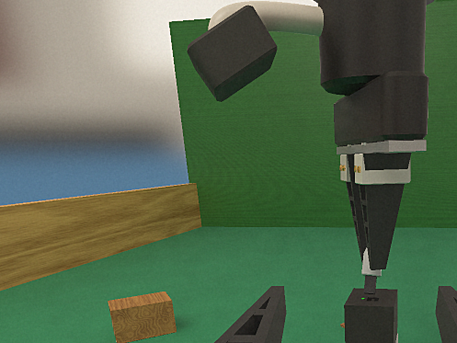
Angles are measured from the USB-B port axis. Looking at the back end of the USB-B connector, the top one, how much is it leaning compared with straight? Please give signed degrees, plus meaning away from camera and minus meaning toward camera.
+21°
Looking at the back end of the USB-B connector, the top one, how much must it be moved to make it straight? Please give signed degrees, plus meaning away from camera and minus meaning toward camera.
-21°
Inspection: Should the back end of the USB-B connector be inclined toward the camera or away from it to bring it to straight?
The back end should be inclined 21° toward the camera.
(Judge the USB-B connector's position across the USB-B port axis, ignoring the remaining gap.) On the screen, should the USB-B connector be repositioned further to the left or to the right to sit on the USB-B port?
It should be repositioned further to the right.
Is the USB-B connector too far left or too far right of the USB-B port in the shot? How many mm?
Left, 2.2 mm
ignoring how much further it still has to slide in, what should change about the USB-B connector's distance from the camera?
make it farther
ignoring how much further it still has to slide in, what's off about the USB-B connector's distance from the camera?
it's too close
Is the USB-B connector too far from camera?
No
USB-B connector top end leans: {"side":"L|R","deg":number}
{"side":"R","deg":6}
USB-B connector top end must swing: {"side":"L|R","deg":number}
{"side":"L","deg":6}
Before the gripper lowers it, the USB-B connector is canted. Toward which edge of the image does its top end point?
Right
